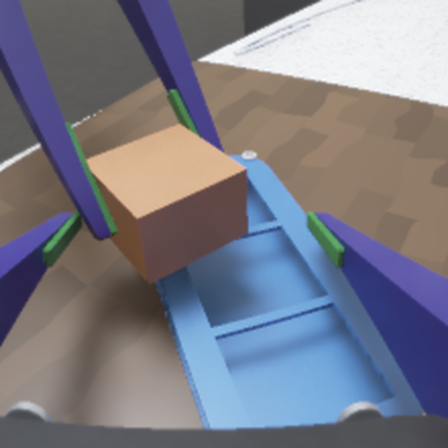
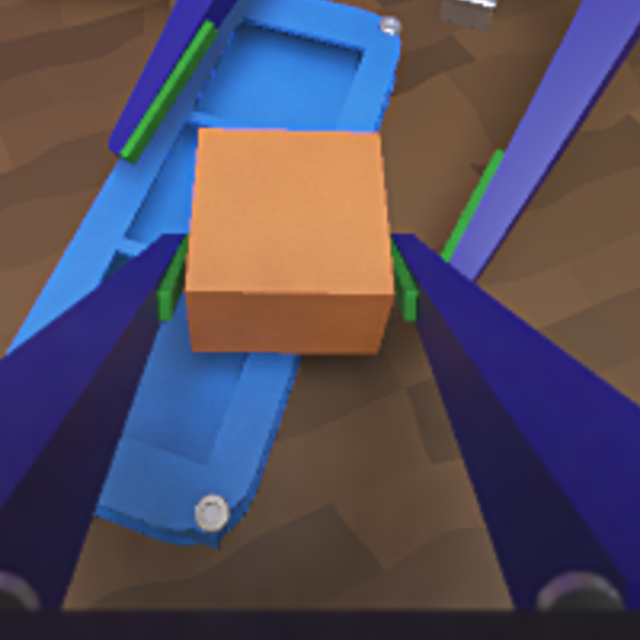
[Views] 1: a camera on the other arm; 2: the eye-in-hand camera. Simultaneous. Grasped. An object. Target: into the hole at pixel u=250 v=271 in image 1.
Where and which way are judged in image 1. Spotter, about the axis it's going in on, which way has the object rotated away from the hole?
Counterclockwise
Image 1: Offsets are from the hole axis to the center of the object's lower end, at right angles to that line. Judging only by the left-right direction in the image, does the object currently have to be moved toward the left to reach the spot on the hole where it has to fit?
No
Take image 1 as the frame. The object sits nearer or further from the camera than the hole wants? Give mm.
Further, 14 mm.
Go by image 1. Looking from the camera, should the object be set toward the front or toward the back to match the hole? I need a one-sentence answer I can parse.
It should be set toward the front.
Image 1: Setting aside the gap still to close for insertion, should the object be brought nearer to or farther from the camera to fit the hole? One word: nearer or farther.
nearer
